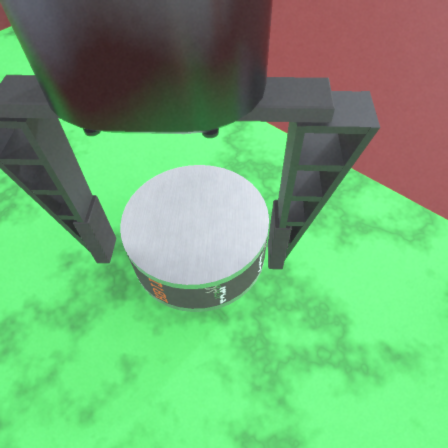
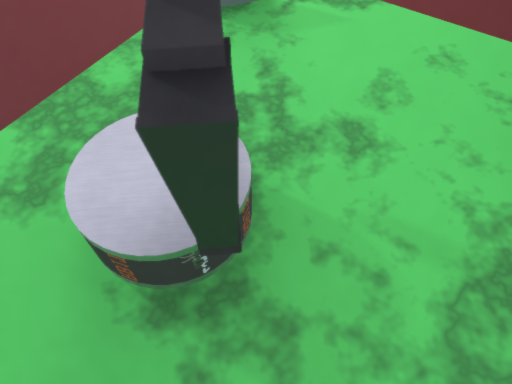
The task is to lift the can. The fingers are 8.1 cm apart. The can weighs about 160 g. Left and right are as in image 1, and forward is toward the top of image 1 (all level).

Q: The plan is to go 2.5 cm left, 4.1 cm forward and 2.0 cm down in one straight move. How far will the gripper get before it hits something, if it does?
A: About 1.3 cm
